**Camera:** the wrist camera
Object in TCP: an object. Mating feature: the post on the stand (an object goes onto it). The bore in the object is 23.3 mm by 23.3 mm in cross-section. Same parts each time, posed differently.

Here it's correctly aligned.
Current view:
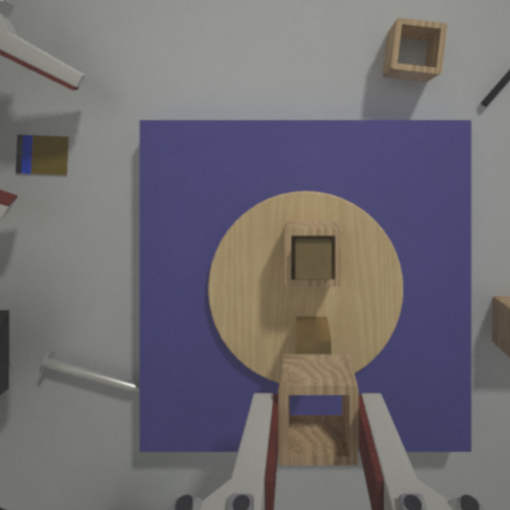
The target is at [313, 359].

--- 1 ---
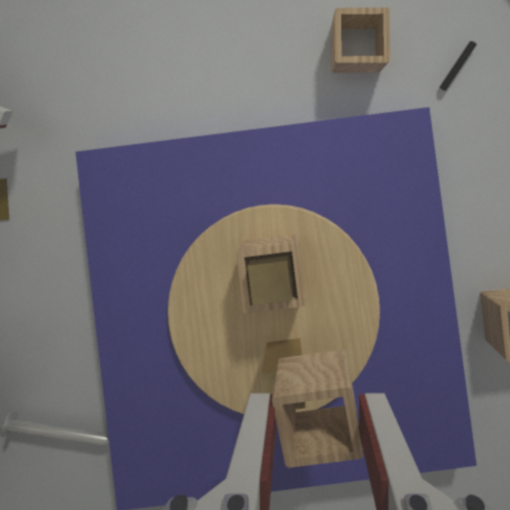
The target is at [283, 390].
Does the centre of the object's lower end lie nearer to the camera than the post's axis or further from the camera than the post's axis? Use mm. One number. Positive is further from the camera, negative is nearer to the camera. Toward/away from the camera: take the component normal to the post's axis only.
-6.5
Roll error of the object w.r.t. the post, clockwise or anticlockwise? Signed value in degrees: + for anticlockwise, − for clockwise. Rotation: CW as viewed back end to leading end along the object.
3
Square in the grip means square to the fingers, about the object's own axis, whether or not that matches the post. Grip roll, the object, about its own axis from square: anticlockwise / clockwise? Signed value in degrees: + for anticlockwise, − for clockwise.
10
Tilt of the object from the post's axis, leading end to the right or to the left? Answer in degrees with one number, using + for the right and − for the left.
2
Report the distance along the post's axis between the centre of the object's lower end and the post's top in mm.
6.0 mm

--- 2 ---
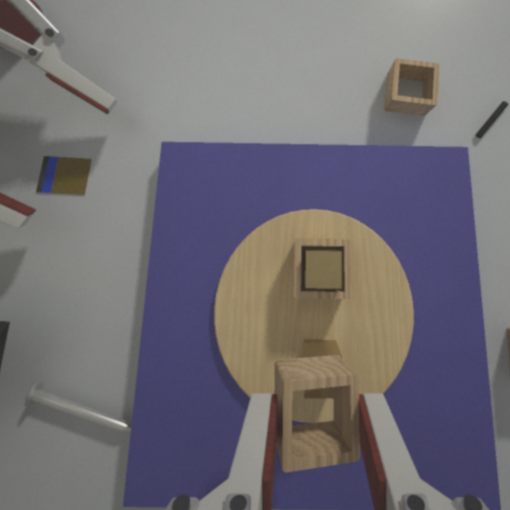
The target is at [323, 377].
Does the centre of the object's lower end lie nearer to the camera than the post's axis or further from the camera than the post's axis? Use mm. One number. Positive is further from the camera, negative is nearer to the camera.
0.8
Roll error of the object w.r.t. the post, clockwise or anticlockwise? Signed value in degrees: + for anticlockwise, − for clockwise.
1
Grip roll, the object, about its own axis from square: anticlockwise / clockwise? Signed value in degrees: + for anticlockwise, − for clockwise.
0
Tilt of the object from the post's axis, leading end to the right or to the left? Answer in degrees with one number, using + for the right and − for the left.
-12
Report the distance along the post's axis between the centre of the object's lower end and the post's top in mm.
13.9 mm

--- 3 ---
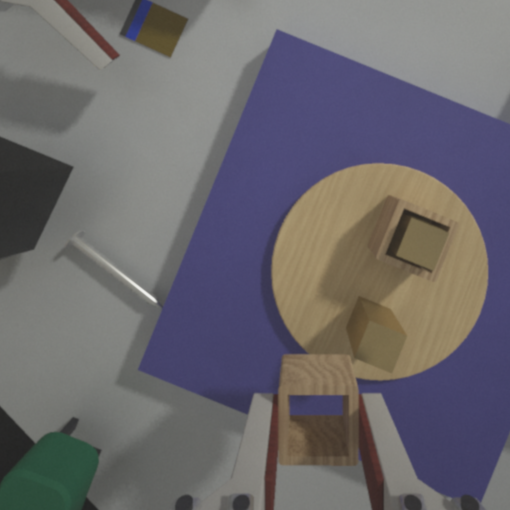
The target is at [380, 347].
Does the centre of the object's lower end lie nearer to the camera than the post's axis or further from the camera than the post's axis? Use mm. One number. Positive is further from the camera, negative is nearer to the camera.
10.2
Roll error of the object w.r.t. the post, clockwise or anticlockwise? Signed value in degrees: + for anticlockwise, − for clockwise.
22
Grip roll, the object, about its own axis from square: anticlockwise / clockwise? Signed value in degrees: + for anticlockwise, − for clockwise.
0
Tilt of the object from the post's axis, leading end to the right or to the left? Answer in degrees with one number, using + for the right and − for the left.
0
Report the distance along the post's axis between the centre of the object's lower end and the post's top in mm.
1.7 mm

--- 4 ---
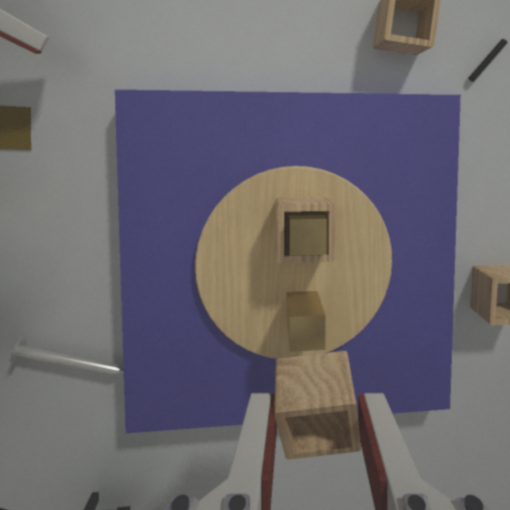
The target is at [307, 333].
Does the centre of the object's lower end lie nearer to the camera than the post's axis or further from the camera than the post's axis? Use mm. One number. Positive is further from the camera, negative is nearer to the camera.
6.0
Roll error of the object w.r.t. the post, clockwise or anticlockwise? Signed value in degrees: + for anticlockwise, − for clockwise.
9
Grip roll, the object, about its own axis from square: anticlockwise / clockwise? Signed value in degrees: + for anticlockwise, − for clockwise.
8
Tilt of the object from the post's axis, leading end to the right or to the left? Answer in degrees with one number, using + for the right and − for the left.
7
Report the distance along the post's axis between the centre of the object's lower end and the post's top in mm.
24.3 mm

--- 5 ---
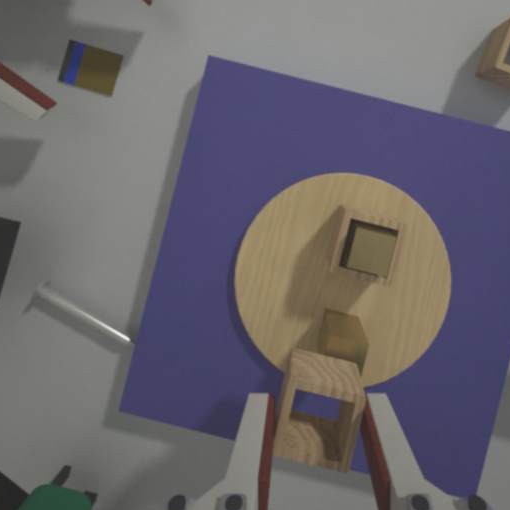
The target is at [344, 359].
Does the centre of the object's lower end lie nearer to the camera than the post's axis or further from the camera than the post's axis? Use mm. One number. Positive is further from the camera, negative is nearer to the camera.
9.6
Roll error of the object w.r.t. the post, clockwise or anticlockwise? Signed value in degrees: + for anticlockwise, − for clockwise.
1
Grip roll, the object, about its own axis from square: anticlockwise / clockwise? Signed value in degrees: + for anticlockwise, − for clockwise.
-13
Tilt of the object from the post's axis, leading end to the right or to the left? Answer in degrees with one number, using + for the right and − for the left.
1
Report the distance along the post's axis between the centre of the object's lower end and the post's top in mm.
2.0 mm

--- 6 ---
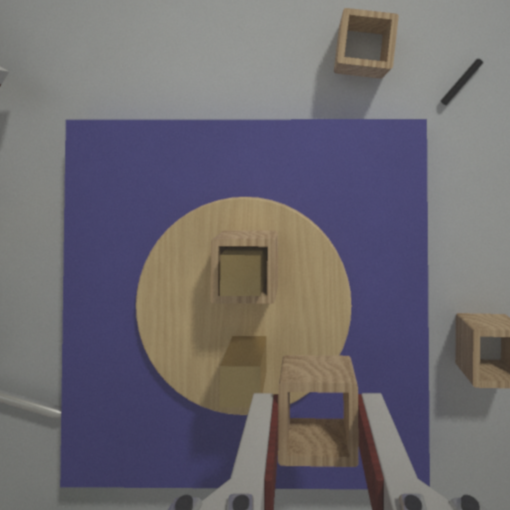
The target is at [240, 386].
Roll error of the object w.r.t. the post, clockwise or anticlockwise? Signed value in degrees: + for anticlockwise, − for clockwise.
0
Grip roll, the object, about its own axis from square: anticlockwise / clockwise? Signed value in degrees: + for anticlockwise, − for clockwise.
0
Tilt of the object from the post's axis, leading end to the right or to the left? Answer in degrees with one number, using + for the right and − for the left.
1
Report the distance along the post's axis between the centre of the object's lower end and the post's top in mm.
2.0 mm

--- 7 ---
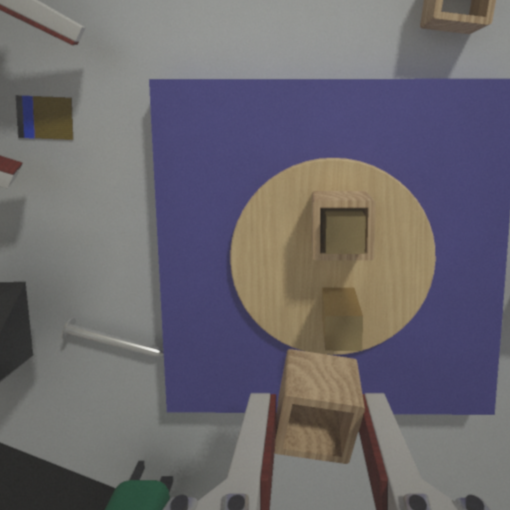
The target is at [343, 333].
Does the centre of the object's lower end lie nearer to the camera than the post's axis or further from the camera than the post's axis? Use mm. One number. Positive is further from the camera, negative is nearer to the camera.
8.5
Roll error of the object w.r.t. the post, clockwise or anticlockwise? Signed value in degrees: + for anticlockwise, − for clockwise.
-9
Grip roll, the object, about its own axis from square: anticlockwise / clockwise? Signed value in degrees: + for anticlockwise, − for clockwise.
-9
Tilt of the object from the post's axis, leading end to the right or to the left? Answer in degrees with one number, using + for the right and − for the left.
2
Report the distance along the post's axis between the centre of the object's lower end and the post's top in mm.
18.2 mm
